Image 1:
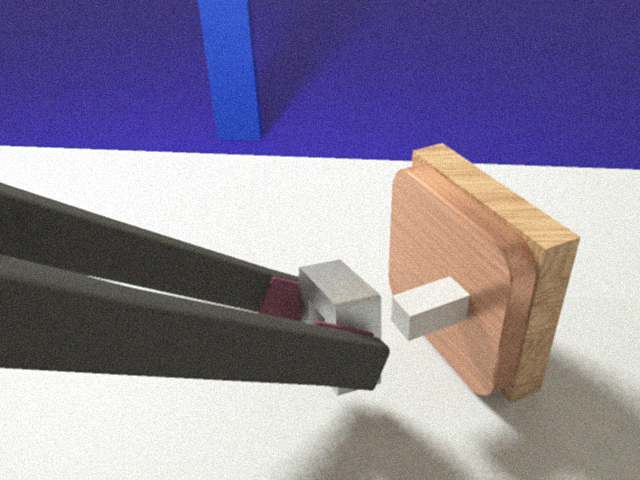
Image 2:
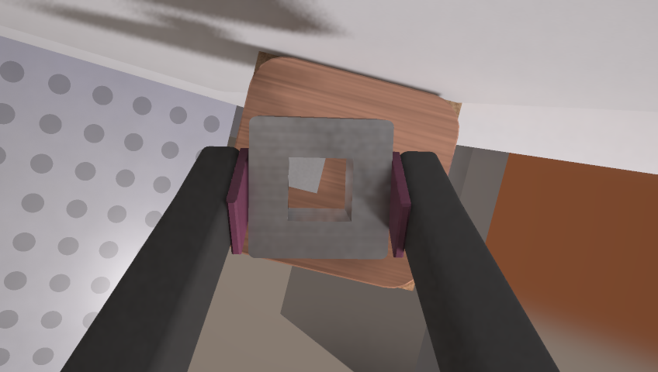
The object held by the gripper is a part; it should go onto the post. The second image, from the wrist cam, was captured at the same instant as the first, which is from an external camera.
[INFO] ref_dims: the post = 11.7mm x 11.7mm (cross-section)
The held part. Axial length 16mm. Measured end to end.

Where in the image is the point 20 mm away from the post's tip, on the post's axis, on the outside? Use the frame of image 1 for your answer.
(349, 336)

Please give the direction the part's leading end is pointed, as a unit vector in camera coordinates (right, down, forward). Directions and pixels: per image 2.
[-0.07, -0.15, 0.99]

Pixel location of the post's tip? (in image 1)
(400, 318)

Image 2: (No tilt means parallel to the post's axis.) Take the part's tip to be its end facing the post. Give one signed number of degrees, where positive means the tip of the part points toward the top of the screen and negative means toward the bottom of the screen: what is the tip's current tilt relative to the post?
6

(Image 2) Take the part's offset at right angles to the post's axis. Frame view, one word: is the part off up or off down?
down

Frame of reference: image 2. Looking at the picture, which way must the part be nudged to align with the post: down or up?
Up

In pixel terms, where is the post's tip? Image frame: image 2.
(302, 169)

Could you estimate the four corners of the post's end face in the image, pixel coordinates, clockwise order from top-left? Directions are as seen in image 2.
(287, 144), (326, 154), (316, 193), (277, 183)

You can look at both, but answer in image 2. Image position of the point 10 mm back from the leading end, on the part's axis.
(319, 186)

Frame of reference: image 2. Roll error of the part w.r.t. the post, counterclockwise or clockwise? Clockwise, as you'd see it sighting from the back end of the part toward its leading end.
counterclockwise

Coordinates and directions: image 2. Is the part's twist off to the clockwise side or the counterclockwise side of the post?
counterclockwise

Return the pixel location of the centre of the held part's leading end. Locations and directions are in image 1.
(359, 319)

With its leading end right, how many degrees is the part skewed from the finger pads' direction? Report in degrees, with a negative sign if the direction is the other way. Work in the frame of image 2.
-3

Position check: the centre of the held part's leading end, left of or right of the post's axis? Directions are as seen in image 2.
right

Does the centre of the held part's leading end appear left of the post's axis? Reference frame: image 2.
no

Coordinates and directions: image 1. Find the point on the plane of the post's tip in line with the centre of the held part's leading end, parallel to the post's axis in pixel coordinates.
(393, 307)

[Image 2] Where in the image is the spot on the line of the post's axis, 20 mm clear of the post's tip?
(301, 171)

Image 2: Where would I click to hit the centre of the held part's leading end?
(317, 180)

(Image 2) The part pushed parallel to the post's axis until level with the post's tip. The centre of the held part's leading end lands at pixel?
(316, 178)
